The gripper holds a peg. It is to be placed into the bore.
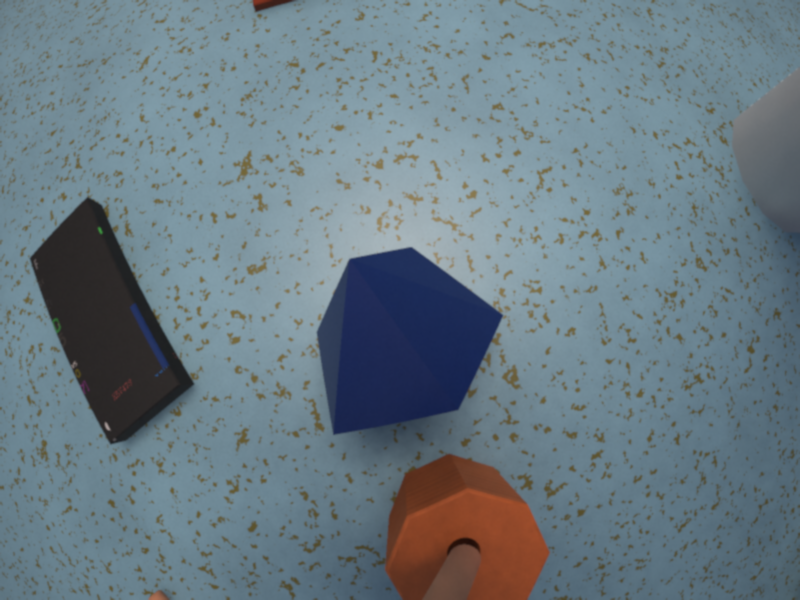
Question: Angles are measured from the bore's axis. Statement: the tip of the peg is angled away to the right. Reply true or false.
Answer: true
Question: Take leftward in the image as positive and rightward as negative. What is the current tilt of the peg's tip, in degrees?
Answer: -17°
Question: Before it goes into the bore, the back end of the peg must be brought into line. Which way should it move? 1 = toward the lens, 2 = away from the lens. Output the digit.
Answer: 2
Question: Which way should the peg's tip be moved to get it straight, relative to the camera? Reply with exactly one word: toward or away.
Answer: toward
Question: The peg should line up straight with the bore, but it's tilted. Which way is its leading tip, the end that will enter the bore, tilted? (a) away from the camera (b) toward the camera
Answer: a
